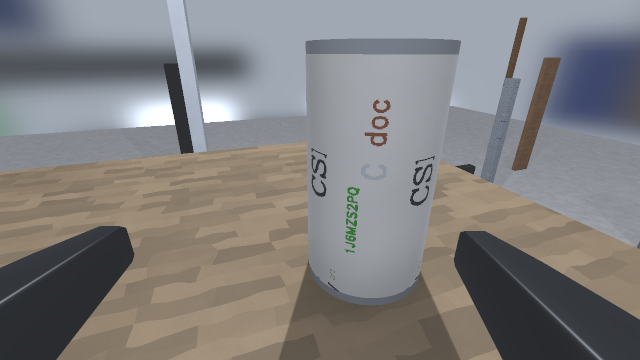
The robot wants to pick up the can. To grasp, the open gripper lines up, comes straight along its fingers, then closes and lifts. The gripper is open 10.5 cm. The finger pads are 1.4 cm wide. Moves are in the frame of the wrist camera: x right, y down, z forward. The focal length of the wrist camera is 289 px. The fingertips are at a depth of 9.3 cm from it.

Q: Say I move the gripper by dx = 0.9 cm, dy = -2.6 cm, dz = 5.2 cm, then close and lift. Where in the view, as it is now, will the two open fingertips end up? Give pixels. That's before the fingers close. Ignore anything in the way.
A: [215, 168] and [425, 170]

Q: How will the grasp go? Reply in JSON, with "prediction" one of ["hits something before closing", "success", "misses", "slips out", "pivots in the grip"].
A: {"prediction": "hits something before closing"}
